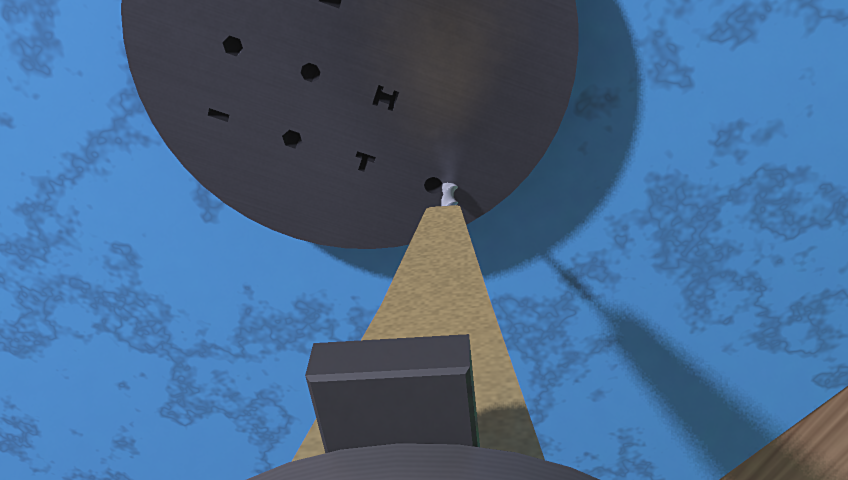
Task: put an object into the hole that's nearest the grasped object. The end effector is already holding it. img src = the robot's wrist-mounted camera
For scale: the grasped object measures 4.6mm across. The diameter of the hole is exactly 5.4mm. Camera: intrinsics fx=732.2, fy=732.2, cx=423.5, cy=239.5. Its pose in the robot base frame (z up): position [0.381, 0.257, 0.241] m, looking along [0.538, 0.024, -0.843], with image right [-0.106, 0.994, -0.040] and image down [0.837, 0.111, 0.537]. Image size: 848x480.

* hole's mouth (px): (433, 185)
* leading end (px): (450, 186)
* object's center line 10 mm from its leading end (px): (449, 199)
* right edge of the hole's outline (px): (442, 185)
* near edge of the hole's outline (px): (433, 177)
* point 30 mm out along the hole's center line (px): (430, 240)
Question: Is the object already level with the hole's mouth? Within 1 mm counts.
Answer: yes
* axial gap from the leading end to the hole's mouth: 0.3 mm
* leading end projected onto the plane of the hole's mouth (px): (450, 185)
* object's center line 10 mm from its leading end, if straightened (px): (449, 203)
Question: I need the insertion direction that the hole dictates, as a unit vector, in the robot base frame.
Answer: [0.00, 0.00, -1.00]
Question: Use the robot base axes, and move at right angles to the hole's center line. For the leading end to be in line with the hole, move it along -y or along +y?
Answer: -y
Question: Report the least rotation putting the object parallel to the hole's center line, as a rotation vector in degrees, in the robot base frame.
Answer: [-1, 6, 0]
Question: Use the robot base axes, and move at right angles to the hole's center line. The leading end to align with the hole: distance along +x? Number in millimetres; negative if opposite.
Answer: 0.5
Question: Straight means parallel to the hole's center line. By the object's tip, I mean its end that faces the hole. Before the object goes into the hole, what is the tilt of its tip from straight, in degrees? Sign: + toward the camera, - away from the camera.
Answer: -6°
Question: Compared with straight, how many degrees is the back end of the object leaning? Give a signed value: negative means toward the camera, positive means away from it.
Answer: -6°
